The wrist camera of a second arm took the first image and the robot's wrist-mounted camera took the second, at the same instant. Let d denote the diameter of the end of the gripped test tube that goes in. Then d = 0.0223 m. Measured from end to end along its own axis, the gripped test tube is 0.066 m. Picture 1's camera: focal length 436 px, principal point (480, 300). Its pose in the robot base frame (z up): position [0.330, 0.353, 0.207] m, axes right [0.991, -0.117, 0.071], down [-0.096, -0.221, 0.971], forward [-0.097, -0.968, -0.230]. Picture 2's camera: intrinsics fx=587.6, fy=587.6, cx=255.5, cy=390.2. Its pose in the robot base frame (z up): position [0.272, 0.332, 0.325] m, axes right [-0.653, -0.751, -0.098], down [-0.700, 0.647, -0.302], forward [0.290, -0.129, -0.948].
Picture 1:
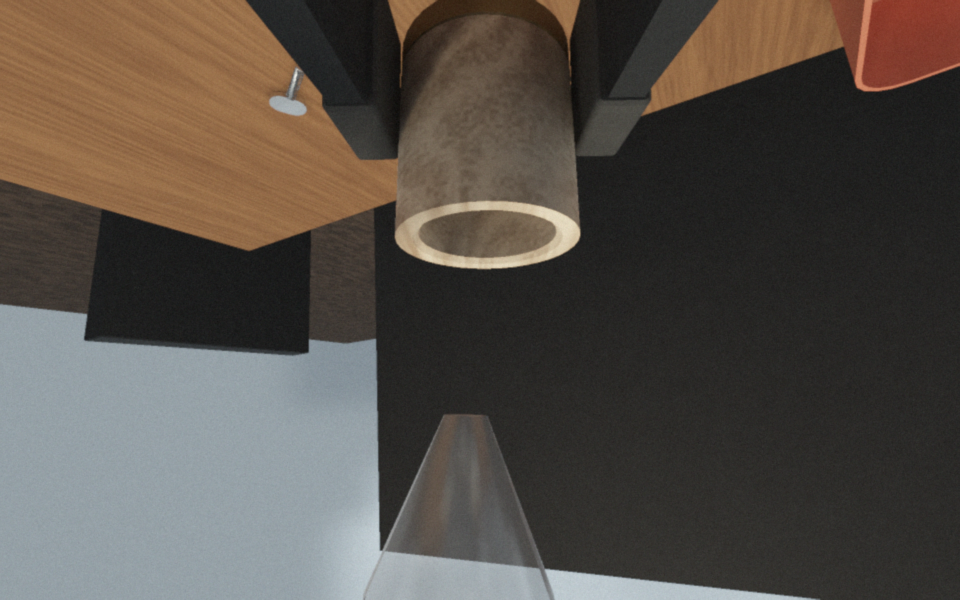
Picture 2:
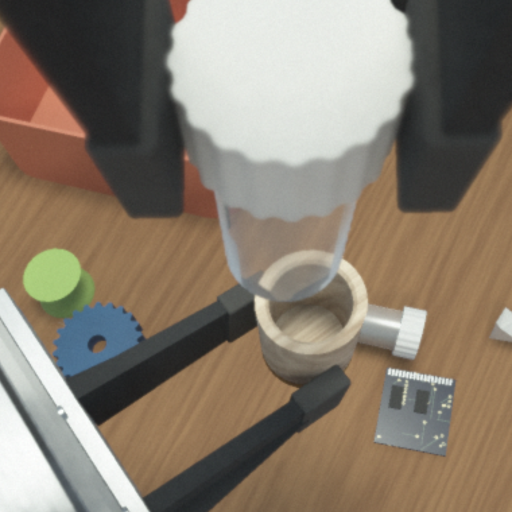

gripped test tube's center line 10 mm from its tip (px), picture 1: (462, 498)
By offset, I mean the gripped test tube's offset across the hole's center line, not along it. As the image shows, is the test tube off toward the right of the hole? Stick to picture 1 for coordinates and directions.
No
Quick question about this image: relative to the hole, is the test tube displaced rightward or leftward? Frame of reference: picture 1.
It's displaced leftward.
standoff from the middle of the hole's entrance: 28 mm
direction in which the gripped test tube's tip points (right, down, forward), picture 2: [0.03, 0.23, 0.97]
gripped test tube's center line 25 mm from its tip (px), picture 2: (284, 233)
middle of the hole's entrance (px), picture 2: (310, 301)
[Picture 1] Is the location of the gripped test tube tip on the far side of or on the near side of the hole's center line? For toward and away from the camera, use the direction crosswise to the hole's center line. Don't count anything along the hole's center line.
near side
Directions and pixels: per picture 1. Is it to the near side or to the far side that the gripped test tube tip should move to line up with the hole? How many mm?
11 mm to the far side
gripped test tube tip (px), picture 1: (465, 415)
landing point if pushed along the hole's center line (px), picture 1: (465, 213)
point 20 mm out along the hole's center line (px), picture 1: (488, 361)
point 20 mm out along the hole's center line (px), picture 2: (313, 267)
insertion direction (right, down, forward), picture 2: [0.06, 0.26, 0.97]
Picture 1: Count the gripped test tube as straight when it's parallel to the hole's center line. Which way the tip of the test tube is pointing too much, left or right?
It points too much to the right.
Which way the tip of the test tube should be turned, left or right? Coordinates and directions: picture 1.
It should be turned to the left.
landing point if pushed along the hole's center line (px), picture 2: (284, 333)
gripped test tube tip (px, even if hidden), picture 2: (282, 289)
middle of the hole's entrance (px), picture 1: (487, 241)
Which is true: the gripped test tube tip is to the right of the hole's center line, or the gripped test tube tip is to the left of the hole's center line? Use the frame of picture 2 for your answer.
left
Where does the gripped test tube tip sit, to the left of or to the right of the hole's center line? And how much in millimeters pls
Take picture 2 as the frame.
7 mm left
